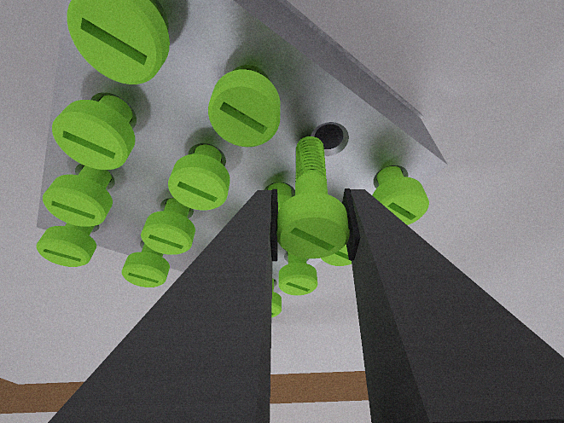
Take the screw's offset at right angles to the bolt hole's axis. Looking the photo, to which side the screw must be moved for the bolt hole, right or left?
Right
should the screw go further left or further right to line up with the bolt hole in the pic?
further right
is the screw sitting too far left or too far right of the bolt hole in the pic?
too far left
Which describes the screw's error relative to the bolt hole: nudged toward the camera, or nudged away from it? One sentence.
It's nudged away from the camera.
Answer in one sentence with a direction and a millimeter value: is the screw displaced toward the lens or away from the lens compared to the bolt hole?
It is displaced 1.0 mm away from the lens.
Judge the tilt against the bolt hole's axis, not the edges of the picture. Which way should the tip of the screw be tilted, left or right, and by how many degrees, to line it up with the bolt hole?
Left, 2 degrees
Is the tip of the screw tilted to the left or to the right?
The tip is tilted to the right.
